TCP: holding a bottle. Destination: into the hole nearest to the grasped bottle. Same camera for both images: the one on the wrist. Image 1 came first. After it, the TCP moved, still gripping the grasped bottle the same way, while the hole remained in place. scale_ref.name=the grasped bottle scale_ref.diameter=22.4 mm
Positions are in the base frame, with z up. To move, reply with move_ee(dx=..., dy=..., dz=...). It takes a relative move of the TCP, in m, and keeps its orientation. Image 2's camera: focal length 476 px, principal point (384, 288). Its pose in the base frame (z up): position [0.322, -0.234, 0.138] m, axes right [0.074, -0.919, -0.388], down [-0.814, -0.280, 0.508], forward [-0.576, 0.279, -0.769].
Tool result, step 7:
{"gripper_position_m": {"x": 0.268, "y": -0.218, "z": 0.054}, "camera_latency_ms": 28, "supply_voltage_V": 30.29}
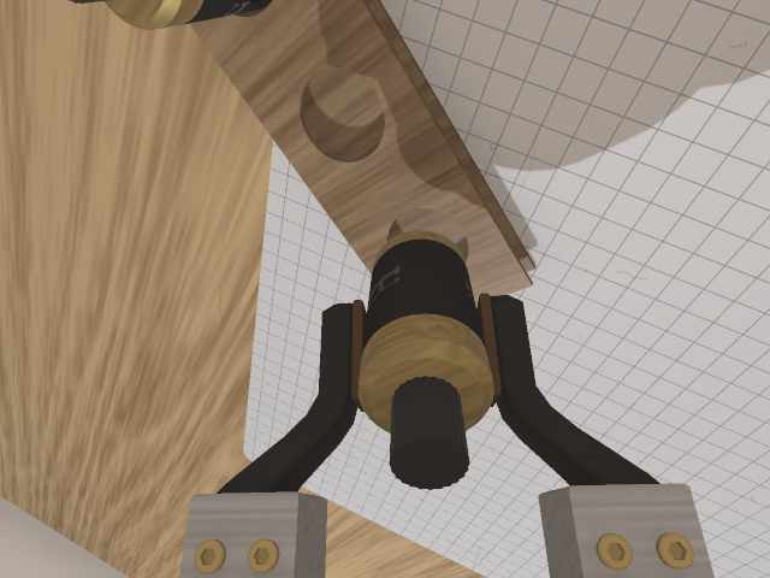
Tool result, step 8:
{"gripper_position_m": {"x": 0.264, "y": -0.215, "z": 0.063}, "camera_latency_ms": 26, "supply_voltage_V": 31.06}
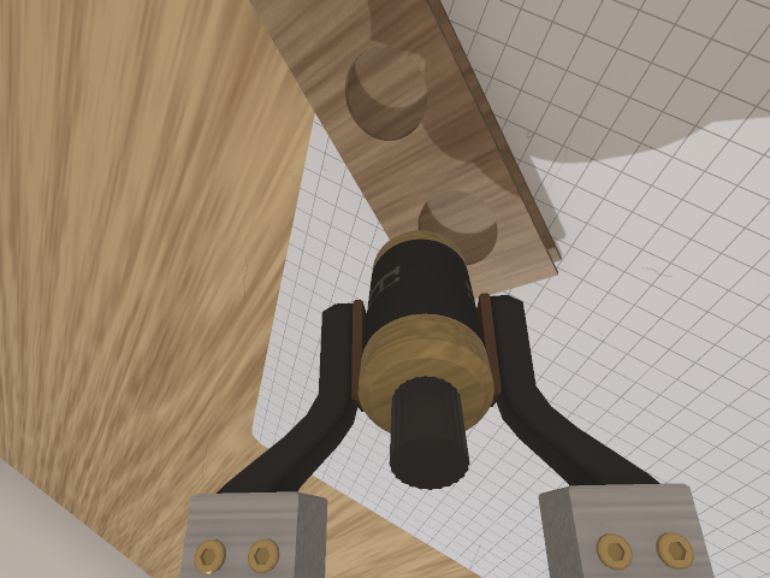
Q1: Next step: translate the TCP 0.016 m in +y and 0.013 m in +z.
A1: move_ee(dx=0.000, dy=0.016, dz=0.013)
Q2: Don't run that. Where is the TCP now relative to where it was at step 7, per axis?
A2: {"x": -0.004, "y": 0.003, "z": 0.009}
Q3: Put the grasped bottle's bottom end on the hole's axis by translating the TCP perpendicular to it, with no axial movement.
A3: move_ee(dx=-0.004, dy=-0.001, dz=0.000)
